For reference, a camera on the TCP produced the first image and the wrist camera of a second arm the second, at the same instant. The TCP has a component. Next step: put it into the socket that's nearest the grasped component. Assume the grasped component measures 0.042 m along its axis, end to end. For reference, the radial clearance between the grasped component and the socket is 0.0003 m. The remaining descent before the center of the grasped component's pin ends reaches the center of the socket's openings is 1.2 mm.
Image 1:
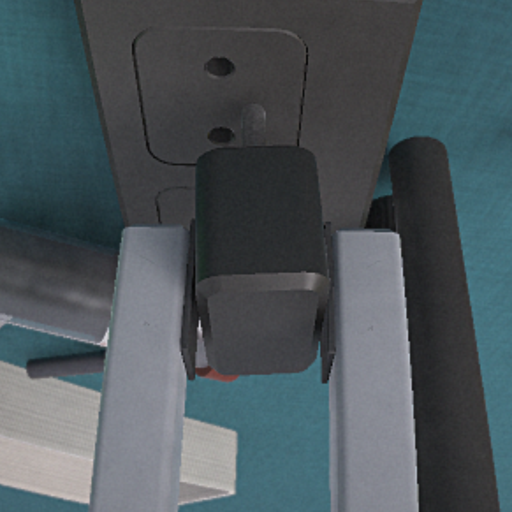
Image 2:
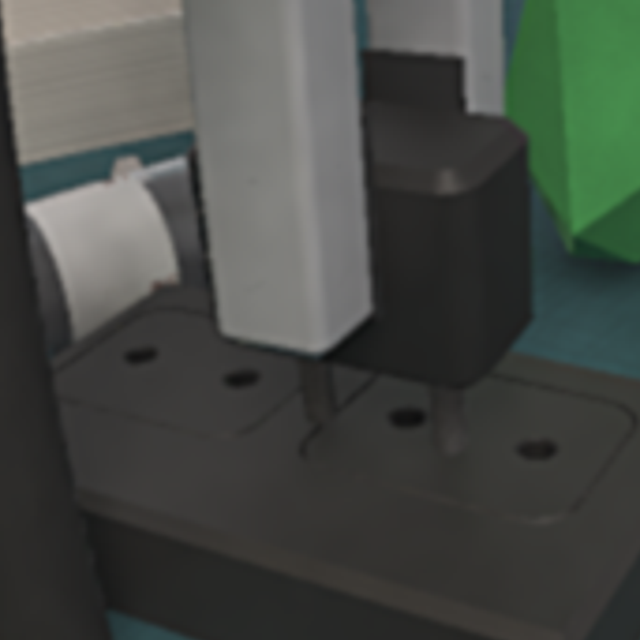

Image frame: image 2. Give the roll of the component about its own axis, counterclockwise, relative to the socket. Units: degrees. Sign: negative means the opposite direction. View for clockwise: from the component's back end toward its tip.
1.4
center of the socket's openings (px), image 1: (220, 104)
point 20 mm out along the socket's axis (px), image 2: (467, 295)

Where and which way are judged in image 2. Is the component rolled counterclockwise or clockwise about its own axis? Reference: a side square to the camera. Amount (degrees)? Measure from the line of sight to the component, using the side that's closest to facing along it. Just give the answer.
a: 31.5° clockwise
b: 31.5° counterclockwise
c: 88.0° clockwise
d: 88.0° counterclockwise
a
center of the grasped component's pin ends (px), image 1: (252, 141)
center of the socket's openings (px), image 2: (470, 432)
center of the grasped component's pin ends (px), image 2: (384, 432)
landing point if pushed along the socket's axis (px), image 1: (253, 136)
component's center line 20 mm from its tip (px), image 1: (257, 225)

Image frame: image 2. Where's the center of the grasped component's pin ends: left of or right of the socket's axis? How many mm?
11.2 mm left

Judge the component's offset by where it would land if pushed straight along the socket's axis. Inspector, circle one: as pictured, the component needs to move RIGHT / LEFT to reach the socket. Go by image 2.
Right
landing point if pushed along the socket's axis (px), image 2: (385, 440)

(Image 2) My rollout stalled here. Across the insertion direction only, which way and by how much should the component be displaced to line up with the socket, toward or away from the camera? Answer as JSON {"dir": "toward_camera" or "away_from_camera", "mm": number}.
{"dir": "away_from_camera", "mm": 0.9}

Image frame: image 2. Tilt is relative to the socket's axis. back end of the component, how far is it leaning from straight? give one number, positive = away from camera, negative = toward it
-3.4°
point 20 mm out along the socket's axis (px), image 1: (214, 188)
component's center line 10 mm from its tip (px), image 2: (377, 367)
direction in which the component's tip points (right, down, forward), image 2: [0.05, 0.76, 0.64]

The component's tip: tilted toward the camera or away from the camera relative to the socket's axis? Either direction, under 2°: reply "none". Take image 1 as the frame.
none

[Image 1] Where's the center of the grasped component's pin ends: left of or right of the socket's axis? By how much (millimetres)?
6.6 mm right

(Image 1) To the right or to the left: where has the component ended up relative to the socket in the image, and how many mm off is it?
To the right, 6.6 mm
